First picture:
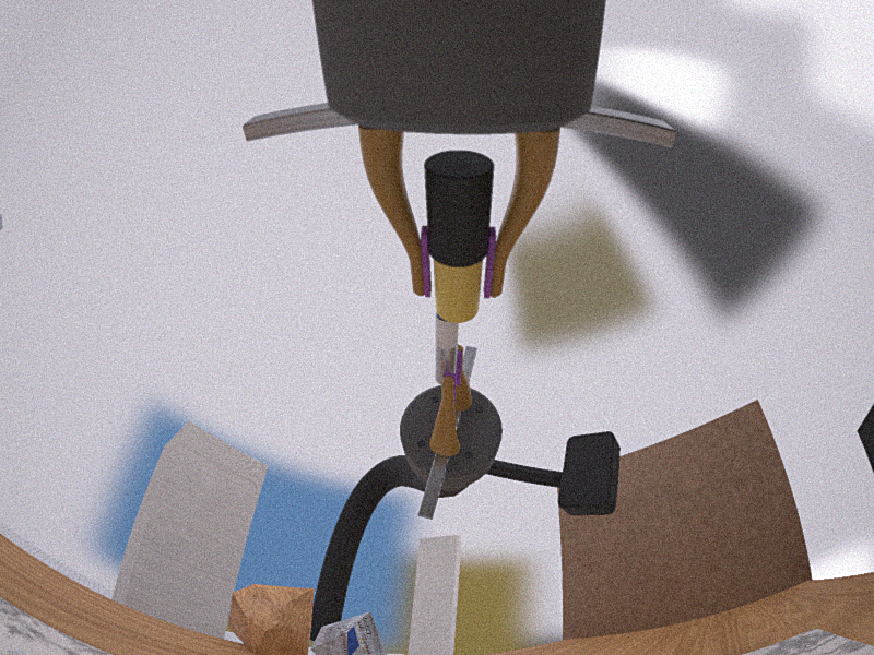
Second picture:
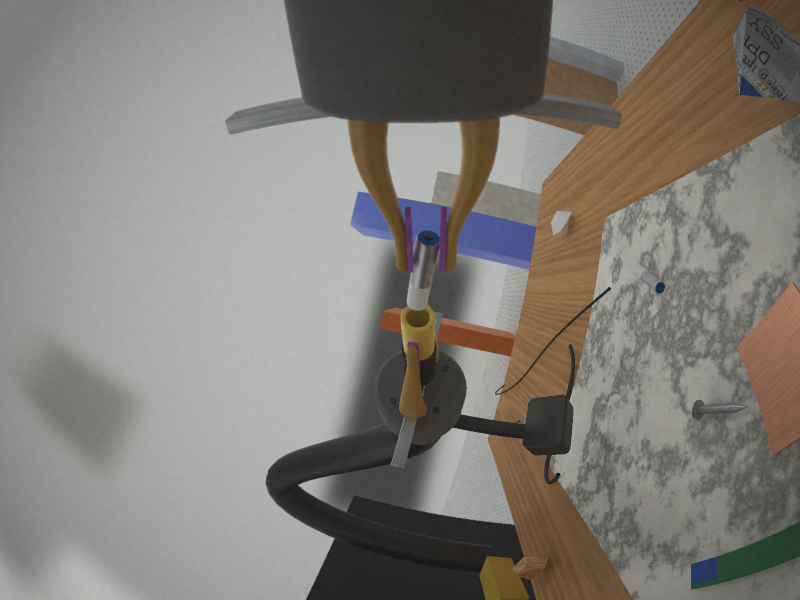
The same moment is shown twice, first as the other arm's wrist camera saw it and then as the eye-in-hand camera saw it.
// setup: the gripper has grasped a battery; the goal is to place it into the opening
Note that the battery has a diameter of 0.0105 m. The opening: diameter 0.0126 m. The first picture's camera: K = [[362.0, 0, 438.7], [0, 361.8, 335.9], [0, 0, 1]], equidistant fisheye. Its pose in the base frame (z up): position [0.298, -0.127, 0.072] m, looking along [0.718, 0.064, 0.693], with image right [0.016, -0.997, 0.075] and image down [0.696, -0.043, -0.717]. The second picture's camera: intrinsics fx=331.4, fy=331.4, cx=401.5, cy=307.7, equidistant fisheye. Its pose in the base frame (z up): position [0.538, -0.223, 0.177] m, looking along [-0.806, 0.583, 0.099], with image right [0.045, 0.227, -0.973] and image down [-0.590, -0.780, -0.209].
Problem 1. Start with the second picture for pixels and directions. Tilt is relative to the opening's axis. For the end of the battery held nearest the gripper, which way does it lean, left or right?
right
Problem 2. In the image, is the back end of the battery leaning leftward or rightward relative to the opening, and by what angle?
Rightward, 8°
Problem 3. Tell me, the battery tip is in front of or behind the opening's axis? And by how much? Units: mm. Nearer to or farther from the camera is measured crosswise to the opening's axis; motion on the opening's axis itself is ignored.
4.4 mm behind
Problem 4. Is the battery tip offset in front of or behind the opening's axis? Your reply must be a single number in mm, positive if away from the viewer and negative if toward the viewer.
4.4
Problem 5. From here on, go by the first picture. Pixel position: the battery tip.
(447, 313)
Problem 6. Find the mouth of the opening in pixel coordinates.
(457, 307)
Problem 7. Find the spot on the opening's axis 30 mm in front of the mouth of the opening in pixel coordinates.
(456, 349)
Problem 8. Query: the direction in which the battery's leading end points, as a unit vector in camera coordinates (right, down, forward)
[0.01, -0.71, -0.70]
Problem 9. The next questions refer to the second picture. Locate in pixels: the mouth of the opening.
(418, 316)
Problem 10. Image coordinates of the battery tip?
(416, 302)
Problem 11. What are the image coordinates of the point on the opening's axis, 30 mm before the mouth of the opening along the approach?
(416, 277)
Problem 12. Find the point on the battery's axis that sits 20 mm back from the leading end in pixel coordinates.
(421, 276)
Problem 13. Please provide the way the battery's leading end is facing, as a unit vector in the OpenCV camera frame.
[-0.08, 0.60, 0.79]
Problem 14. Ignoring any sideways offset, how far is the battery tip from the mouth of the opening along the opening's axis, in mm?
6.0 mm
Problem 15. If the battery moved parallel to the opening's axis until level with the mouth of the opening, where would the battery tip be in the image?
(417, 309)
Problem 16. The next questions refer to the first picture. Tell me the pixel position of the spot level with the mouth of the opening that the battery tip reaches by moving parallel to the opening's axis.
(447, 304)
